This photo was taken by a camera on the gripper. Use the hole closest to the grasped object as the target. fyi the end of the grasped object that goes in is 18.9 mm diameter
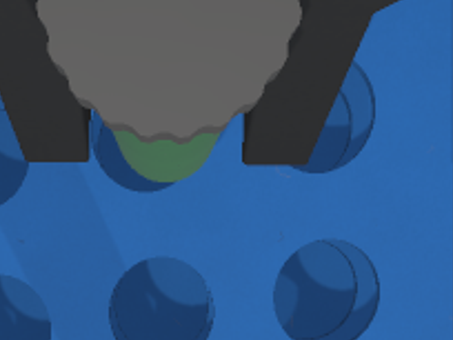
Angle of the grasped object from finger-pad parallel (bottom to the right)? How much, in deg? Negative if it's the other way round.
0
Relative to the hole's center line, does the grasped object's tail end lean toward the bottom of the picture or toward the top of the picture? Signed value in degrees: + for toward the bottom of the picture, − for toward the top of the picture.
0
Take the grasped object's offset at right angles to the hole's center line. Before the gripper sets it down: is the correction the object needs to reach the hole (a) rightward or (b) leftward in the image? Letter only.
b
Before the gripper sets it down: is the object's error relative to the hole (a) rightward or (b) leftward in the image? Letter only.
a
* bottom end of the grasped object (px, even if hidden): (166, 128)
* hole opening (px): (145, 132)
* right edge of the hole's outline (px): (201, 132)
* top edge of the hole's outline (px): (146, 70)
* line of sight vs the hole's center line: 5°
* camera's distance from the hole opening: 25.6 cm
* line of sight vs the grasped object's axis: 5°
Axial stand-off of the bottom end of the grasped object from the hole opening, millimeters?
Unclear when looking along the axis: probably 0 to 24 mm. A look from the side would settle it.
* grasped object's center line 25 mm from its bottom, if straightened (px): (166, 113)
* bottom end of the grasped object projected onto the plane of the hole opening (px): (166, 137)
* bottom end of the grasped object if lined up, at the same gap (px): (144, 122)
